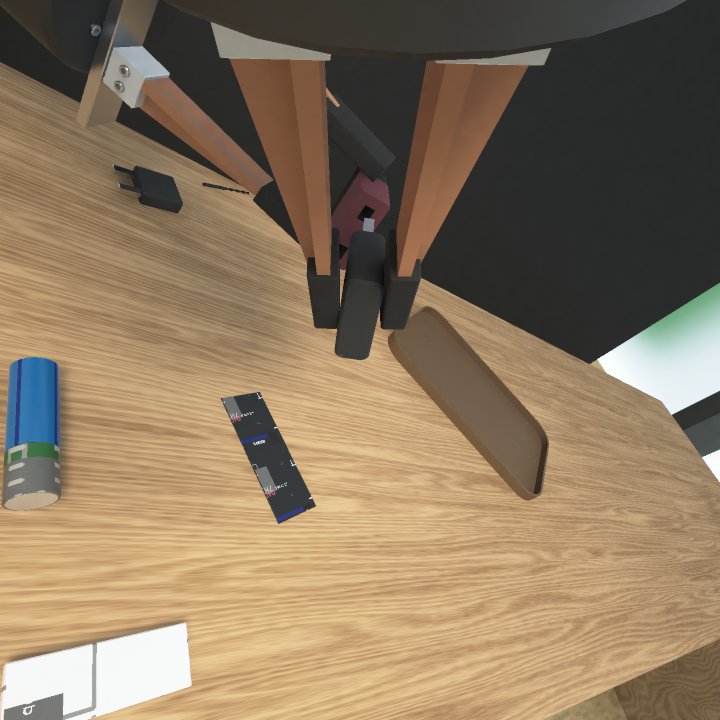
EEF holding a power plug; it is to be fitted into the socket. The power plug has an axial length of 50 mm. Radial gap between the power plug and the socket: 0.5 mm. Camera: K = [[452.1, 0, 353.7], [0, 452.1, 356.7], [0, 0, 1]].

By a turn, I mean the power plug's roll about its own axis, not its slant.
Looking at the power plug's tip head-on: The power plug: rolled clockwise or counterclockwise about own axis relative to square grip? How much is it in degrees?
7 degrees counterclockwise
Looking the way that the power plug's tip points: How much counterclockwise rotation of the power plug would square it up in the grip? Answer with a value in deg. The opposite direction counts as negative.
7
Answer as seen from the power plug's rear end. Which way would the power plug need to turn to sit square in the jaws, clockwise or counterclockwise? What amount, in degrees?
7 degrees counterclockwise
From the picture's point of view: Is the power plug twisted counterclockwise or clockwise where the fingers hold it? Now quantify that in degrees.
7 degrees clockwise
